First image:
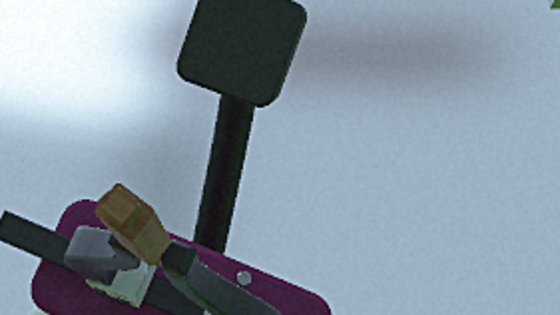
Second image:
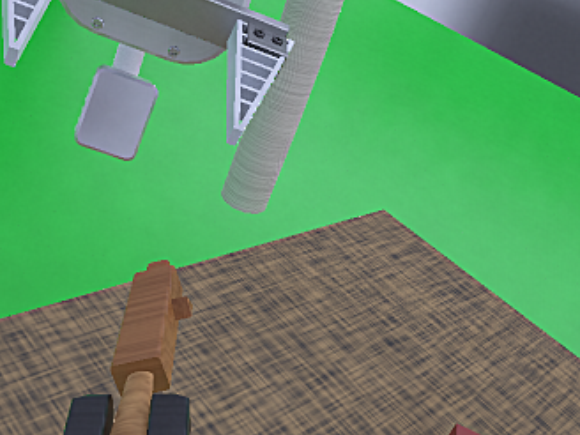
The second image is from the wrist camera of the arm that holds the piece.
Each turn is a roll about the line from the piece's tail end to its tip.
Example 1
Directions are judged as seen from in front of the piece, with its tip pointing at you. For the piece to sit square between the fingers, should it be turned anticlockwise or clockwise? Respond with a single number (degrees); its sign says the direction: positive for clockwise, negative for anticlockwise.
-14.7
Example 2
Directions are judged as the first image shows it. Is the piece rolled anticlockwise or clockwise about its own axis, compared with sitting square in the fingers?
clockwise
